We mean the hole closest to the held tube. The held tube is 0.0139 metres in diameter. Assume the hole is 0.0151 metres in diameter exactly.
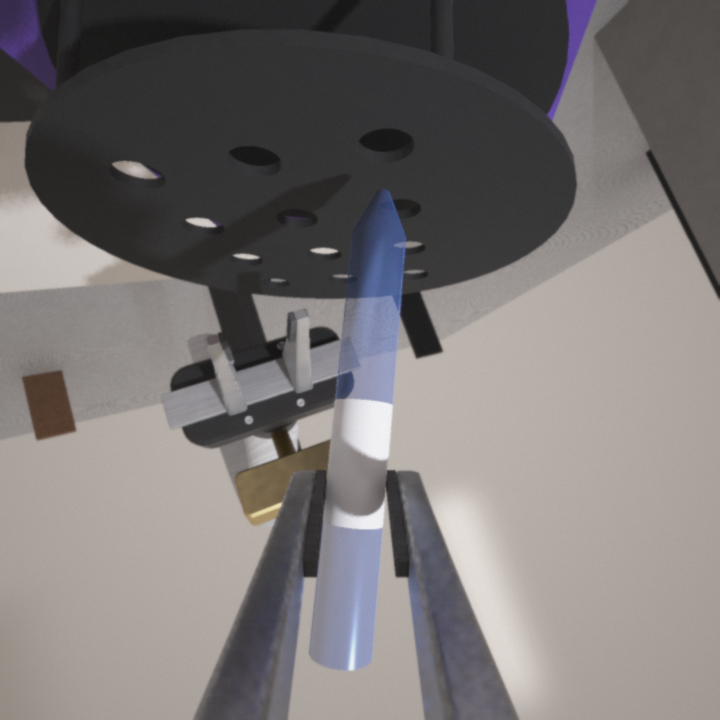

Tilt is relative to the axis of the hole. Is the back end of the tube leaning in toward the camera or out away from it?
toward

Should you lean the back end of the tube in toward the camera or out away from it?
away

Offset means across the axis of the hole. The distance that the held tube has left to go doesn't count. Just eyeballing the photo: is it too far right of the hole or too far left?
It's too far left.

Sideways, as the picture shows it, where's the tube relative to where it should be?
Too far left

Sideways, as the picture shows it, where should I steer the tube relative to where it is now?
Further right

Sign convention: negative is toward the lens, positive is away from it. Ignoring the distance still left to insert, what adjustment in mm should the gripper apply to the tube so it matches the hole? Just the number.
-3

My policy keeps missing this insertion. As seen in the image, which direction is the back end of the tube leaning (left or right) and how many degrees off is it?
Left, 5 degrees

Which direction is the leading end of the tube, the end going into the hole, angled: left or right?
right

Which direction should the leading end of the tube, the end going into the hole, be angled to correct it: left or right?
left
